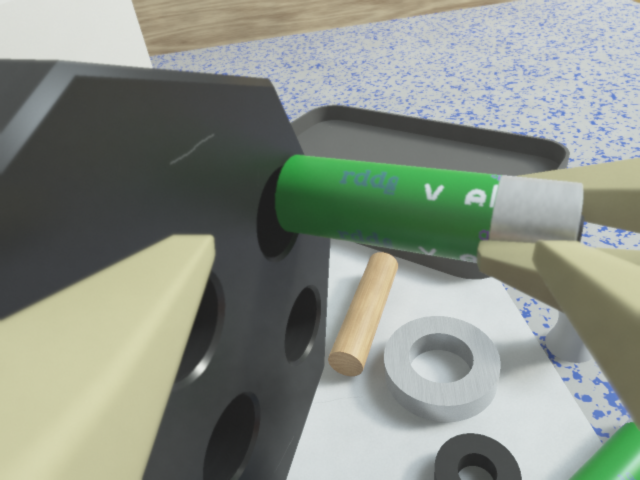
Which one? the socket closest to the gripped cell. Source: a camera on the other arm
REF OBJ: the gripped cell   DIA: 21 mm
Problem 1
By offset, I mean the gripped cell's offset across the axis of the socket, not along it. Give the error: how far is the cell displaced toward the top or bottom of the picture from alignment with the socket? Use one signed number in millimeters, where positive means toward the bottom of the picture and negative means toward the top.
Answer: -6.0 mm

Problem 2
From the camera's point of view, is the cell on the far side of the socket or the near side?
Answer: The far side

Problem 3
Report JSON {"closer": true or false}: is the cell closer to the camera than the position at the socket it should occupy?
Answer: {"closer": false}

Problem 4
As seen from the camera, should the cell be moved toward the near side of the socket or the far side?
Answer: near
